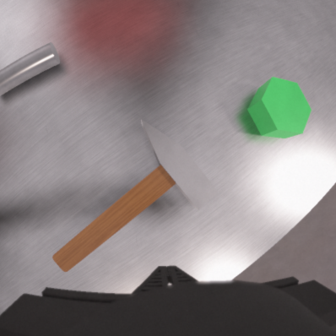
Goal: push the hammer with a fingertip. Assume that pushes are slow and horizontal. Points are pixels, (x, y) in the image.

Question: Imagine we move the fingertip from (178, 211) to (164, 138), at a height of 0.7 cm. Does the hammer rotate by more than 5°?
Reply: Yes
